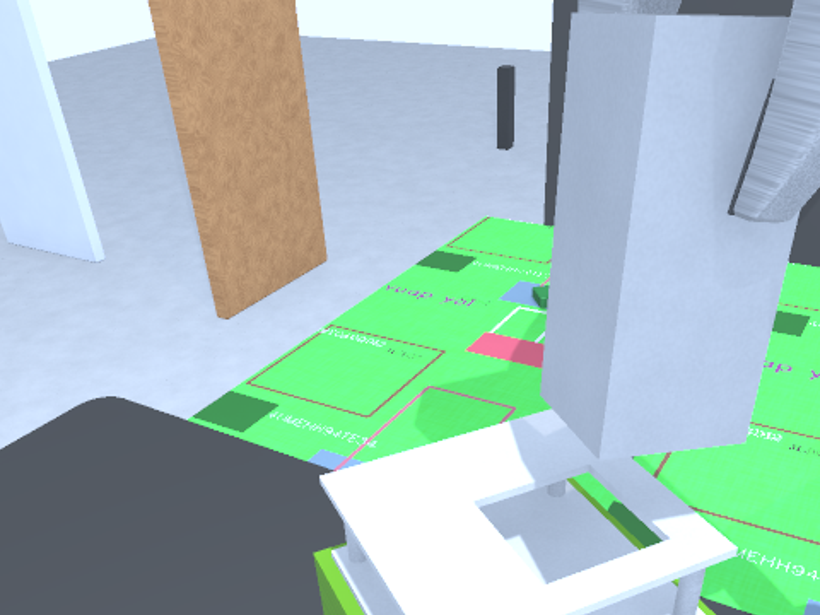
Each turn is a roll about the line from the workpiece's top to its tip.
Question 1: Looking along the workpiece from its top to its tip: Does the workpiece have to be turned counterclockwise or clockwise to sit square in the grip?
counterclockwise

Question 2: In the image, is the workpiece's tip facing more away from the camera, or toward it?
away

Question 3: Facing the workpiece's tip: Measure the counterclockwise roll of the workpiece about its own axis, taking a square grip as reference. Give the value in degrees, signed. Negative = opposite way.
13
